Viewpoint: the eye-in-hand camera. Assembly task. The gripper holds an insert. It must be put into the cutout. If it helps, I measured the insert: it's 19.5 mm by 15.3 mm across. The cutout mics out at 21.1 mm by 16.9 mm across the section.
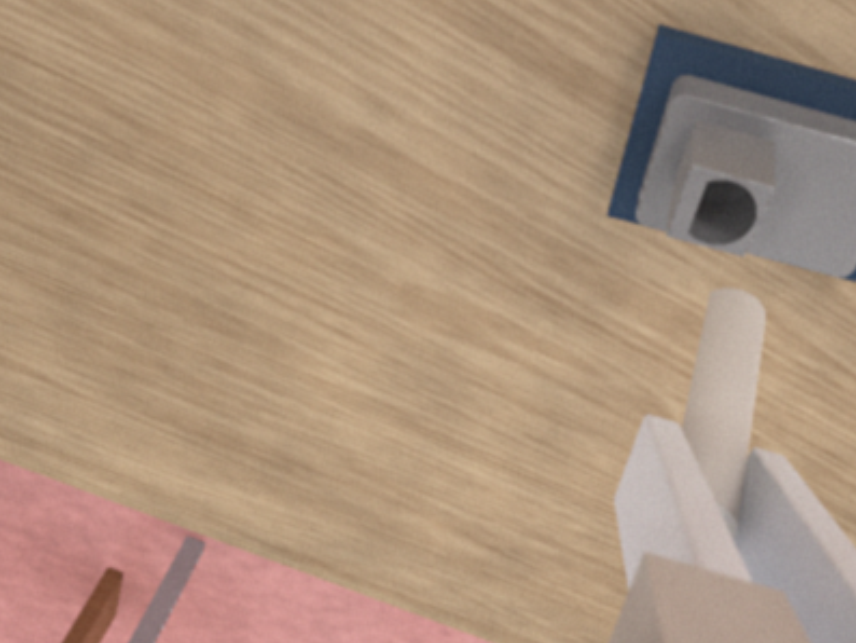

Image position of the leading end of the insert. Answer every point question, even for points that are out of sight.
(729, 316)

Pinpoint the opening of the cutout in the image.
(718, 213)

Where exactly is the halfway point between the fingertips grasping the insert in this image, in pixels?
(699, 479)

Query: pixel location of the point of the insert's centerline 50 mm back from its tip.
(705, 452)

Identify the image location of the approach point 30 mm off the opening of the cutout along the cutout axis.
(715, 280)

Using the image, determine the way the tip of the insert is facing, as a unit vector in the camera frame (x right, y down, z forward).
[0.23, -0.75, 0.62]

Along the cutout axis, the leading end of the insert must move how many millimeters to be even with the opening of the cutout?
24.3 mm

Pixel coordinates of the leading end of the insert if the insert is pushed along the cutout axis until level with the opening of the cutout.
(731, 262)

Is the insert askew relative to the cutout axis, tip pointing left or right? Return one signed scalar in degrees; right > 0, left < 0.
5

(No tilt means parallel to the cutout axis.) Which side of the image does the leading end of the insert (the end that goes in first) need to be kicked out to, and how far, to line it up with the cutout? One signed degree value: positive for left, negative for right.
5°

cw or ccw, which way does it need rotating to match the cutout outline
cw

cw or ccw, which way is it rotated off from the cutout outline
ccw

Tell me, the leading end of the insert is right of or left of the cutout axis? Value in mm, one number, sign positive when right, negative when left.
4.2

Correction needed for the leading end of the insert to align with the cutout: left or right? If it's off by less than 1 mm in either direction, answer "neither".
Left

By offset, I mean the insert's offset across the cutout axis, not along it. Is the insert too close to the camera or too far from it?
Too far
